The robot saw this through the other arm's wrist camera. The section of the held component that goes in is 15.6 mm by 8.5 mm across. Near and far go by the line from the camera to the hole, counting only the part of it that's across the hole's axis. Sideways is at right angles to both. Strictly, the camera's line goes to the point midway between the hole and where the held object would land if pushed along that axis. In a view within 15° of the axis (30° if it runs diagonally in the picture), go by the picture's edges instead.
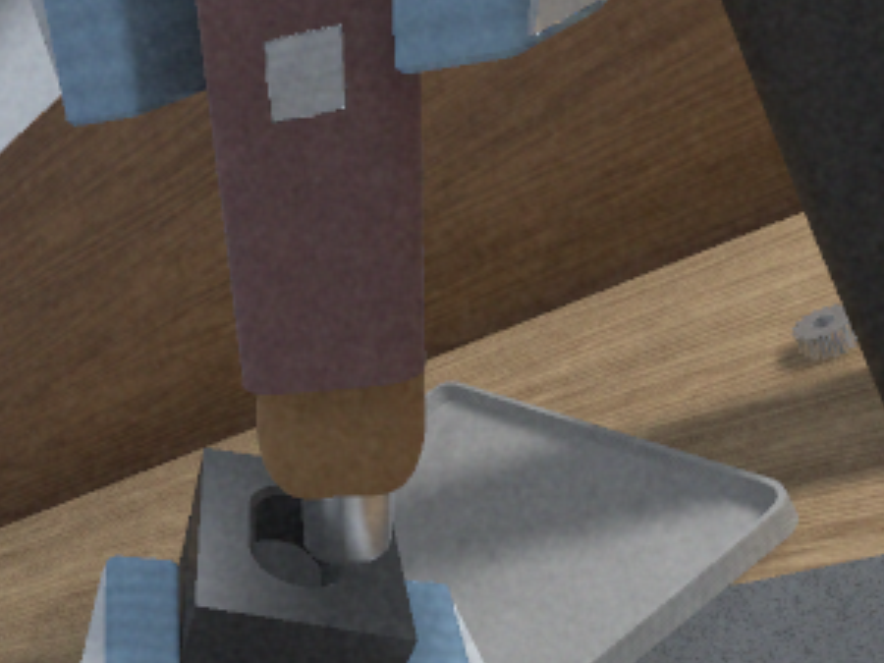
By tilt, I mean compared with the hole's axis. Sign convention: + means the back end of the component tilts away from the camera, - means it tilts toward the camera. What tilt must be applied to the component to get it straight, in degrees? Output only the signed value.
-2.1
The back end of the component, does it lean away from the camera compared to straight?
Yes
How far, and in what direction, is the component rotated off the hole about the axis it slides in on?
8.7 degrees clockwise
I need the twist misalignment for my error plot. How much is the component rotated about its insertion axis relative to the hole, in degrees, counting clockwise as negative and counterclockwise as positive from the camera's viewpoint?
-8.7°
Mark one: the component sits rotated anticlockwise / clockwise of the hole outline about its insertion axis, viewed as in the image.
clockwise
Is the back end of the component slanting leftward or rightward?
It slants leftward.
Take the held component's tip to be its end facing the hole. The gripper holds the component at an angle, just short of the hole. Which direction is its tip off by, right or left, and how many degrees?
Right, 19.5 degrees
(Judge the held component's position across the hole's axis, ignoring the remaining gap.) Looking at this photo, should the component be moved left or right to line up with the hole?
It should be moved left.
